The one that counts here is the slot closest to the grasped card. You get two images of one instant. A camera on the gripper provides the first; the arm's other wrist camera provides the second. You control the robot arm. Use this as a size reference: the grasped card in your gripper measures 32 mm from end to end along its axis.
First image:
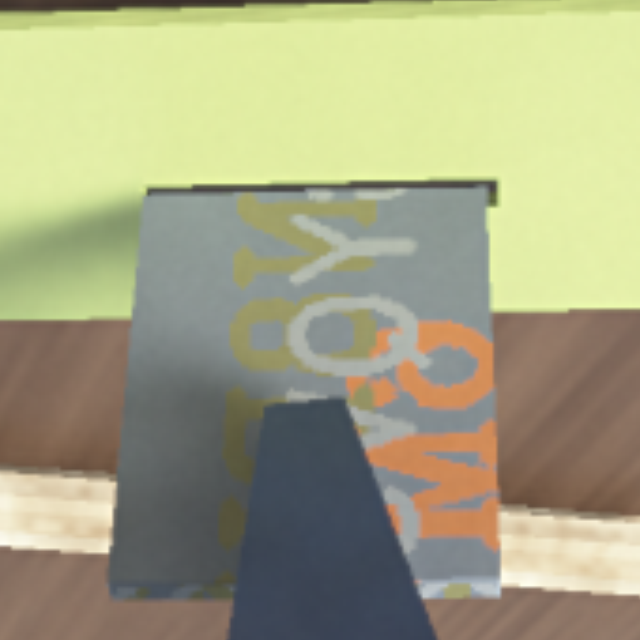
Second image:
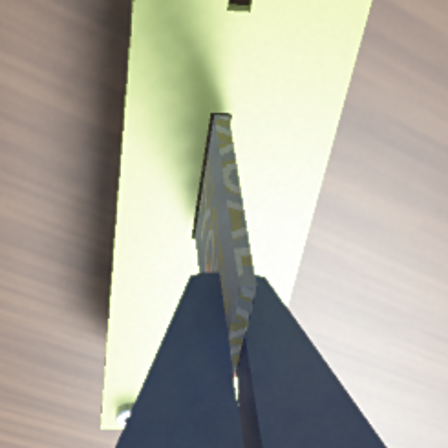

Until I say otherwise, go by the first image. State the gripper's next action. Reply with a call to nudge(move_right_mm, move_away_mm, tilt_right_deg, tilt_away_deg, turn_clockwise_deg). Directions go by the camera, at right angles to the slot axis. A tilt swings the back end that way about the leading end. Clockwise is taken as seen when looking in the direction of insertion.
nudge(0.4, 0.0, 0, 0, 0)
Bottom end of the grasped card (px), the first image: (315, 198)
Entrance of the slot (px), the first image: (320, 197)
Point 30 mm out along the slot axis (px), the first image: (310, 561)
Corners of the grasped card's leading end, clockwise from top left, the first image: (143, 192), (486, 184), (486, 205), (147, 212)
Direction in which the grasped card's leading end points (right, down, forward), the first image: [0.03, -0.81, 0.59]
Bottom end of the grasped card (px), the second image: (210, 179)
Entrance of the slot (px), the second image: (210, 180)
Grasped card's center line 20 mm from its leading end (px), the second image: (224, 279)
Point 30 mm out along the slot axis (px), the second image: (231, 339)
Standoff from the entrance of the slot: 0.2 mm
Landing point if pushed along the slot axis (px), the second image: (210, 178)
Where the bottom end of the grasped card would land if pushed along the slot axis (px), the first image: (315, 197)
